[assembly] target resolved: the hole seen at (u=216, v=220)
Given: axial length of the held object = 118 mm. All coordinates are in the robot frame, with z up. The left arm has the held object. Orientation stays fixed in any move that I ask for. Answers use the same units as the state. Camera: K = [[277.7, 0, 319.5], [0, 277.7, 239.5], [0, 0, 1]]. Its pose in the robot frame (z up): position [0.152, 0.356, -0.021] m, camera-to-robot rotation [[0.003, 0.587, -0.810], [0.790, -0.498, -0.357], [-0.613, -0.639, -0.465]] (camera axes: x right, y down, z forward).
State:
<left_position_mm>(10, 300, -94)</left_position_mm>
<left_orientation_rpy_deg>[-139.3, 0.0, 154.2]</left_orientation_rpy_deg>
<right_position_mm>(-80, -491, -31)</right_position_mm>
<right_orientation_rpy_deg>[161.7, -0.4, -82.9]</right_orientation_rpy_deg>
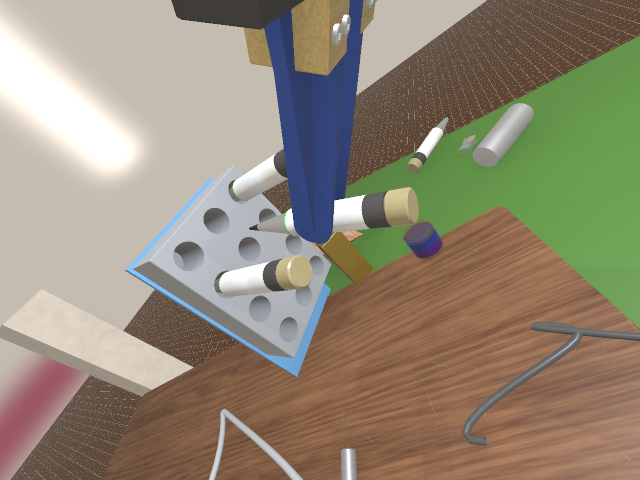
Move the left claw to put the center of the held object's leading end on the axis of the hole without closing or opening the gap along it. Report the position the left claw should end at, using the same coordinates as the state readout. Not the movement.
(12, 299, -76)

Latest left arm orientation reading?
[-139.3, 0.0, 154.2]
